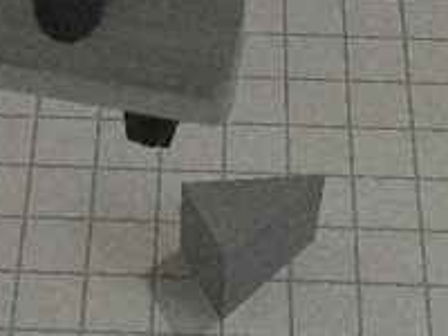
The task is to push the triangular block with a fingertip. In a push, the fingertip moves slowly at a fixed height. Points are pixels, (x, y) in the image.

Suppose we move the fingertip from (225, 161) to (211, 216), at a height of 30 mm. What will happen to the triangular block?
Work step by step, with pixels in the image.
In the image, it goes mostly down.
The center of mass is at (241, 238). Projected to the push's height, it's at (242, 226).
The push's line passes left of the center of mass.
Pushing down, left of the center of mass, turns it counterclockwise.
Answer: It slides, and turns counterclockwise by about 30° (seen from above).
